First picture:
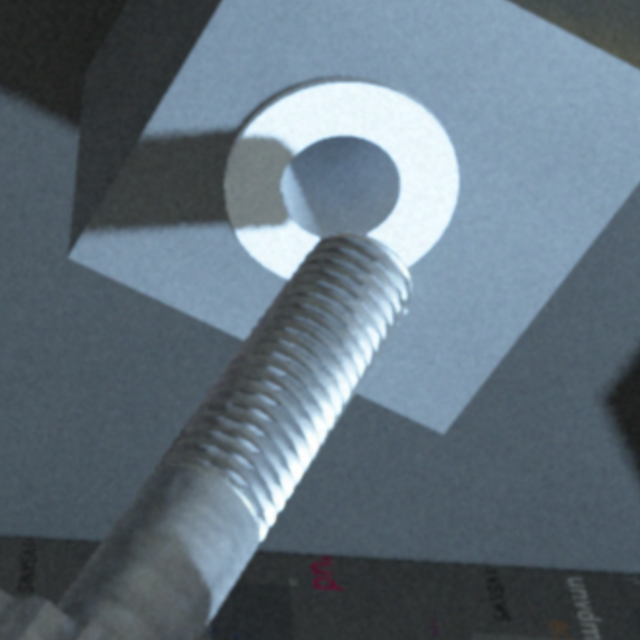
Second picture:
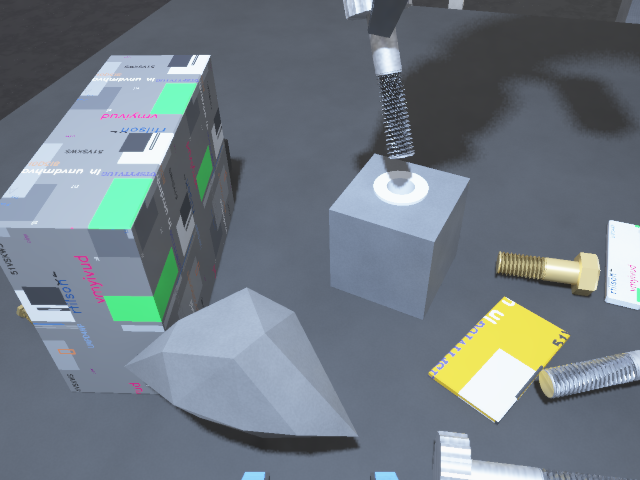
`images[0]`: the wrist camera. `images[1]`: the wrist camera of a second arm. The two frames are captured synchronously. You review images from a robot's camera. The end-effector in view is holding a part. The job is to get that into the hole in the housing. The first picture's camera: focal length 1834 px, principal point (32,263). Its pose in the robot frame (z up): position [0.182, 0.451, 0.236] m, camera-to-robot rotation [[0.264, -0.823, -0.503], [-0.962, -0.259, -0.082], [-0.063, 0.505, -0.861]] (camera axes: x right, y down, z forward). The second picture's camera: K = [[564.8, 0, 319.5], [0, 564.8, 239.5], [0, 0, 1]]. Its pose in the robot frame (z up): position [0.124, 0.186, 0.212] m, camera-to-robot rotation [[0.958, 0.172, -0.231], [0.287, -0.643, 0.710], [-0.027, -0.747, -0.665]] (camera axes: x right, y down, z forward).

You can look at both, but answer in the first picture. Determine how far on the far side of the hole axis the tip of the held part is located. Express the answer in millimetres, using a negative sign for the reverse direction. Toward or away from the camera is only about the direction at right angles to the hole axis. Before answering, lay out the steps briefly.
The first picture: tip at (361,274), hole at (340,188)
The second picture: tip at (401,156), hole at (400,186)
Let g be the gap along the axis, d the offset away from the first picture's camera, and s the offset to the right in the first picture
s ≈ 0.6 mm
In the first picture it looks 9.2 mm out along the axis: 0.48 g + 0.88 d = 9.2
In the second picture it looks 13.5 mm out along the axis: 0.81 g - 0.21 d - 0.55 s = 13.5
Solving: g = 17.3 mm, d = 1.0 mm
So: 1.0
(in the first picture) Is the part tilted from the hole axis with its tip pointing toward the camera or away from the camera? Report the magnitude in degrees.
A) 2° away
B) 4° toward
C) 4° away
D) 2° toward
B
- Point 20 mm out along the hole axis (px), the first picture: (356,280)
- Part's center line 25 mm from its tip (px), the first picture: (258,427)
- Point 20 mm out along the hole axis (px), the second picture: (403,150)
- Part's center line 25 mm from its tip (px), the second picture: (393,100)
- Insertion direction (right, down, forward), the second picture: [0.03, 0.75, 0.66]
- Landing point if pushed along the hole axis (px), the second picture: (399,187)
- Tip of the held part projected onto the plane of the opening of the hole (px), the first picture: (347,195)
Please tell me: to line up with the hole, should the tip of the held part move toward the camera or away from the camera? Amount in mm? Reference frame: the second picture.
0.9 mm away
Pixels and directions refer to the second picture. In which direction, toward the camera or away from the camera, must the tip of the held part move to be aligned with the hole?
Away
